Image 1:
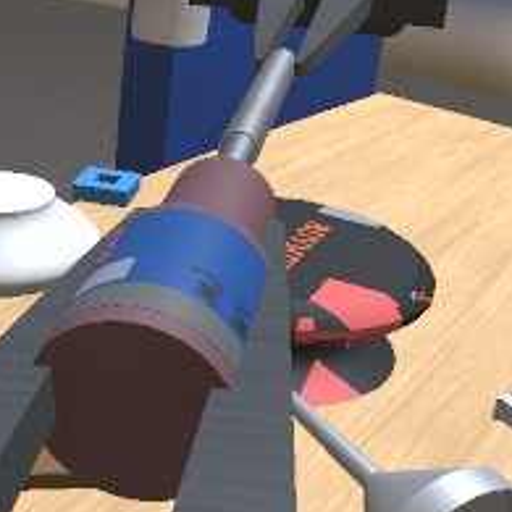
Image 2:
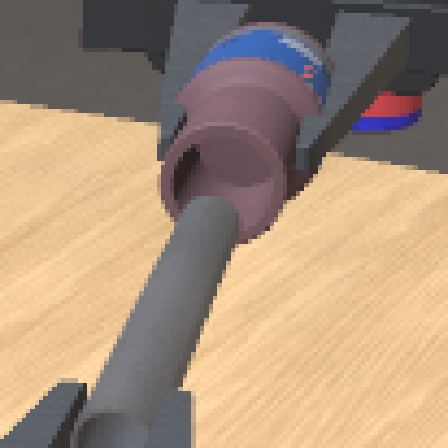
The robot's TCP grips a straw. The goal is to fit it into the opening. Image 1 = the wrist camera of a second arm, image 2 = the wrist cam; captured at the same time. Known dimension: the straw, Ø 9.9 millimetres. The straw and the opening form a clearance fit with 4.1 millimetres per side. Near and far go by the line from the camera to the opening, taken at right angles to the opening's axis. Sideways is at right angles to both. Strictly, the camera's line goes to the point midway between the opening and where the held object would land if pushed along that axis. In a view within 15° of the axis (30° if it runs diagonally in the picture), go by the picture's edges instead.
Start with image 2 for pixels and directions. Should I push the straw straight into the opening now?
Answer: Yes. It's lined up and straight, so slide it straight in.
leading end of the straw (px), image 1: (238,150)
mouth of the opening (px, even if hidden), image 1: (223,207)
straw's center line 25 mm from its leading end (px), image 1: (254,117)
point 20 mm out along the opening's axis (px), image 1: (239,172)
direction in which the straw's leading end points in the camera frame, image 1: [-0.03, 0.48, -0.88]
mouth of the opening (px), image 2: (222,185)
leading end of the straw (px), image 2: (210,224)
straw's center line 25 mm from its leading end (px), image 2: (186,277)
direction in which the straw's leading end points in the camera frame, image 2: [0.02, -0.48, 0.87]
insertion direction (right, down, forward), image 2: [0.02, -0.48, 0.87]
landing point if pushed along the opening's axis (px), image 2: (233,175)
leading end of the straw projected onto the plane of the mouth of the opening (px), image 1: (215,197)
